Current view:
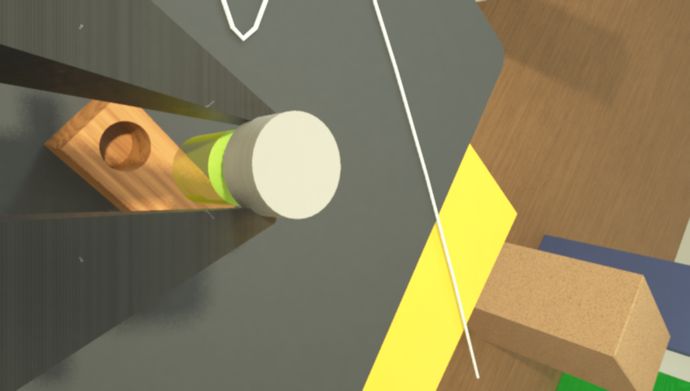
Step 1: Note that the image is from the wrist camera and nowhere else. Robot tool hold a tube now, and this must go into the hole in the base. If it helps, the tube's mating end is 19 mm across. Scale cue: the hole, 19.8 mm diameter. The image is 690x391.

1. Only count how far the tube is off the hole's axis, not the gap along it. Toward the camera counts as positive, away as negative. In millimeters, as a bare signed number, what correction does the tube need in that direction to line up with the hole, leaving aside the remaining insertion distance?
-5.1

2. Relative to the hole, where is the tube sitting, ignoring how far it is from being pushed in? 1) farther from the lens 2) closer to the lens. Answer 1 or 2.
2

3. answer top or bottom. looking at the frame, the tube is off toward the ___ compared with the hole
bottom

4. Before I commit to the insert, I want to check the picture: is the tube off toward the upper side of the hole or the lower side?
It's off toward the lower side in the picture.

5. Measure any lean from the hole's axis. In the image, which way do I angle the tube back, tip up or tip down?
Tip up

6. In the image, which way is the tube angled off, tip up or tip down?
Tip down

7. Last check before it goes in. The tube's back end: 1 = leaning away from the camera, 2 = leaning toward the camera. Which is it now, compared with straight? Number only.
2

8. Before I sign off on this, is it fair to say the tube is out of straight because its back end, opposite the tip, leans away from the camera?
No
